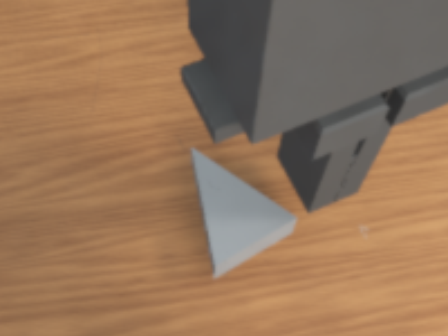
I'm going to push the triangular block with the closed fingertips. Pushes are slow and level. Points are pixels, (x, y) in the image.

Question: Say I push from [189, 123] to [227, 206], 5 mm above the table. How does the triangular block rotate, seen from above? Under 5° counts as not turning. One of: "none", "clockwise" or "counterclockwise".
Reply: counterclockwise
